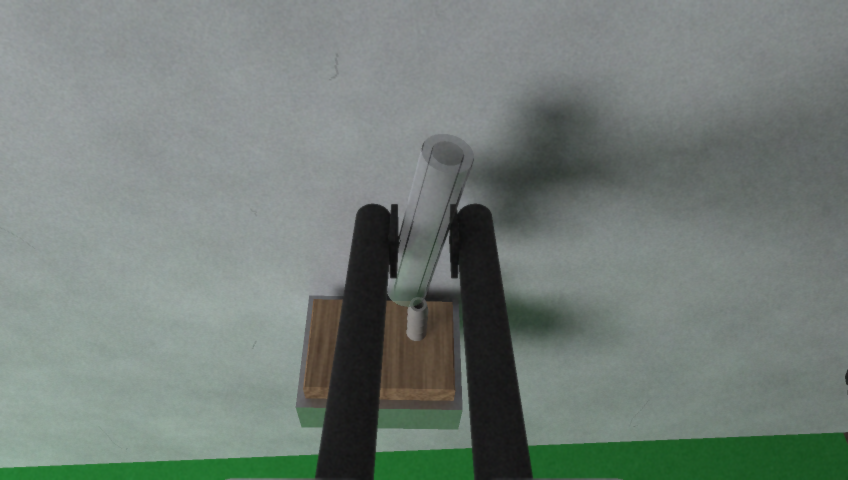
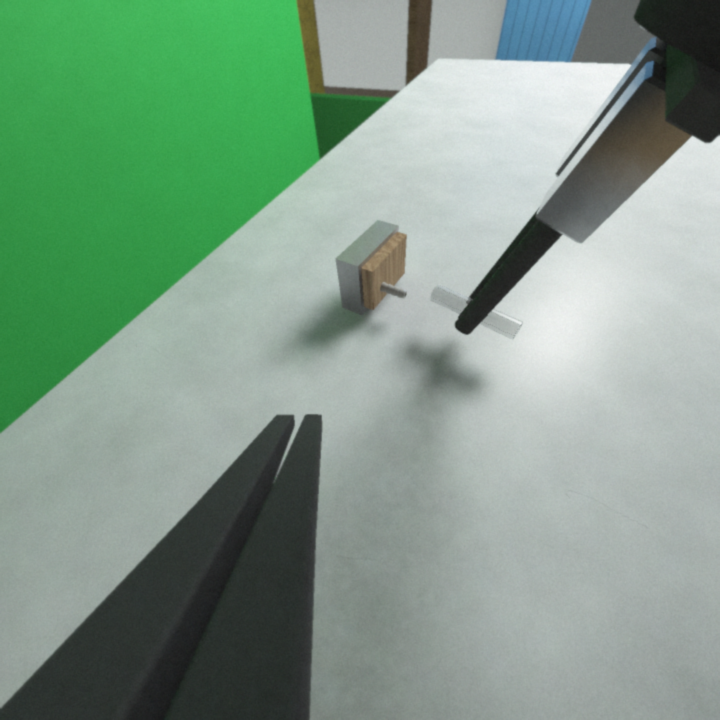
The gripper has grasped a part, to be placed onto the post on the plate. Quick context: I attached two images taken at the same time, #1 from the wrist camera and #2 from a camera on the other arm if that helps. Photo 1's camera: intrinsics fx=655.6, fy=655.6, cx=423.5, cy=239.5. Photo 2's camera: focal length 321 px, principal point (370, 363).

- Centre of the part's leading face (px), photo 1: (406, 289)
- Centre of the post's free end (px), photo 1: (418, 304)
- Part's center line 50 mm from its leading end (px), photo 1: (446, 159)
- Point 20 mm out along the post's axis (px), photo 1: (420, 265)
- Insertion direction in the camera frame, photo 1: [-0.04, 0.59, 0.80]
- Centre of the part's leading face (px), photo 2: (435, 292)
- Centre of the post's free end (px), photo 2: (405, 294)
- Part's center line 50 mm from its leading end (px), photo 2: (514, 329)
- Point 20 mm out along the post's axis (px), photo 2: (434, 305)
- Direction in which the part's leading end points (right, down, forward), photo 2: [-0.77, -0.48, 0.41]
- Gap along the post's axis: 17.7 mm
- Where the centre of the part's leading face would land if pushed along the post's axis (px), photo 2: (408, 283)
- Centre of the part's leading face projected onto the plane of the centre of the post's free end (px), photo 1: (405, 322)

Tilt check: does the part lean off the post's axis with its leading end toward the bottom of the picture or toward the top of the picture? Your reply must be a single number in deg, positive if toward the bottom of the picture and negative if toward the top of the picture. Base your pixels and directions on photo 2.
-6

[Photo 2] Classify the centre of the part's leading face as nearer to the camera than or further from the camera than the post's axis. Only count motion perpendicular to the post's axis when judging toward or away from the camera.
Nearer

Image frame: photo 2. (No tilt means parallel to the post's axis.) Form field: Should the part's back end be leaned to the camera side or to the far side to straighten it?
The back end should be leaned 6° to the far side.

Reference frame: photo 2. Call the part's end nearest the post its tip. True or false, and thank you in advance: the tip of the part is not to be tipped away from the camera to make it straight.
True

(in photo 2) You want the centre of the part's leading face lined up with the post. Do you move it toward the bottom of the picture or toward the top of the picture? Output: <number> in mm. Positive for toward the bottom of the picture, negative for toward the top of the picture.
7.1

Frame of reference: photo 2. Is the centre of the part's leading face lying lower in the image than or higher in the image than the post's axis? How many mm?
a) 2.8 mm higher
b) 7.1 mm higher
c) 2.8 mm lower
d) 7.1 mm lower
b

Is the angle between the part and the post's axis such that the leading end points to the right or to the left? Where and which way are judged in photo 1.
Left

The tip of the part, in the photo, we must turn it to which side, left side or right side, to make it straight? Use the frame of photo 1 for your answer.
right
